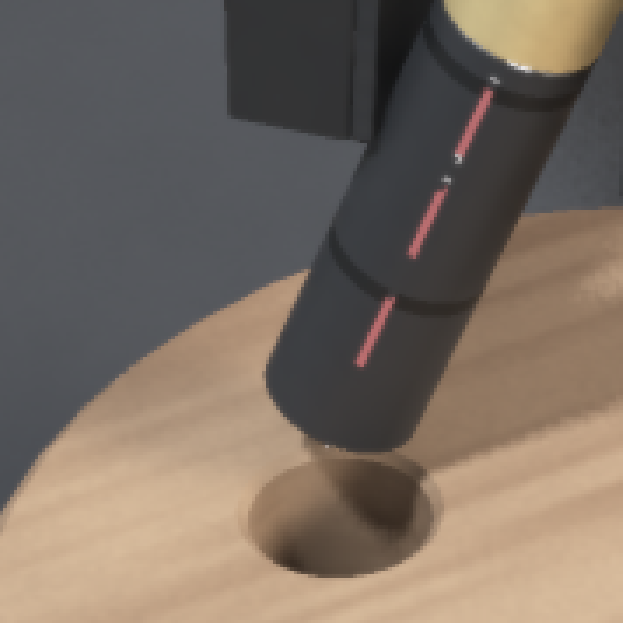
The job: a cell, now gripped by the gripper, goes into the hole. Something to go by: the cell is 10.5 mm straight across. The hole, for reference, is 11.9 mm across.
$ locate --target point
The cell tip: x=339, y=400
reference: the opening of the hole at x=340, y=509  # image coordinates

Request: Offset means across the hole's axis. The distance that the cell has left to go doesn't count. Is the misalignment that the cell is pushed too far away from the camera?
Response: Yes
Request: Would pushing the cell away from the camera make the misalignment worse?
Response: Yes
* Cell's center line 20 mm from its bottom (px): x=449, y=170
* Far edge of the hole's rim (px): x=337, y=449
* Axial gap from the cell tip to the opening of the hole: 0.46 cm
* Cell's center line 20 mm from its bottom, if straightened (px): x=328, y=151
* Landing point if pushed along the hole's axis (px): x=342, y=454
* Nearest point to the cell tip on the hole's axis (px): x=338, y=454
